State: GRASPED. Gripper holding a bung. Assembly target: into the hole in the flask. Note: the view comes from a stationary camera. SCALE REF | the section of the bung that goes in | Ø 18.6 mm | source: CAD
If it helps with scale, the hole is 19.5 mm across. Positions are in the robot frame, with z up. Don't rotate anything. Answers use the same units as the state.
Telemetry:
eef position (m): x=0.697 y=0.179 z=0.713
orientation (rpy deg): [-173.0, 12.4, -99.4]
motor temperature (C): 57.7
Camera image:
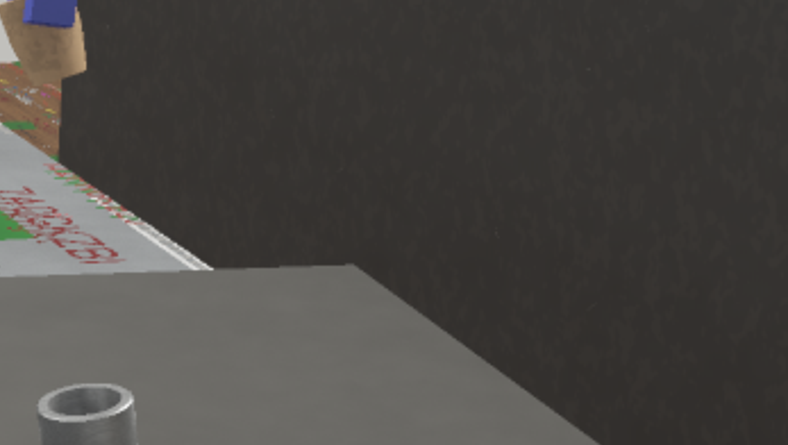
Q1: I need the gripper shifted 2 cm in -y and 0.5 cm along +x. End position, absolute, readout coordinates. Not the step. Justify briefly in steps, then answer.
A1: Now at x=0.697 y=0.179 z=0.713
Move by x=0.005 y=-0.020 z=0.000
x: 0.697 + 0.005 = 0.702
y: 0.179 - 0.020 = 0.159
z: 0.713 + 0.000 = 0.713
So: x=0.702 y=0.159 z=0.713
